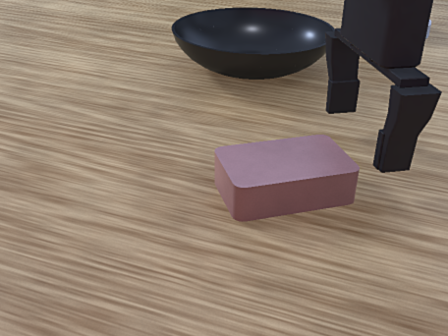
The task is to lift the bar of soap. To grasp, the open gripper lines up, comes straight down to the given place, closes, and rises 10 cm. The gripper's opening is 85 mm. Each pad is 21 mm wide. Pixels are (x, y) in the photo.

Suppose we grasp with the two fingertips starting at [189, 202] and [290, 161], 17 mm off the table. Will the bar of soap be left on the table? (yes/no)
yes
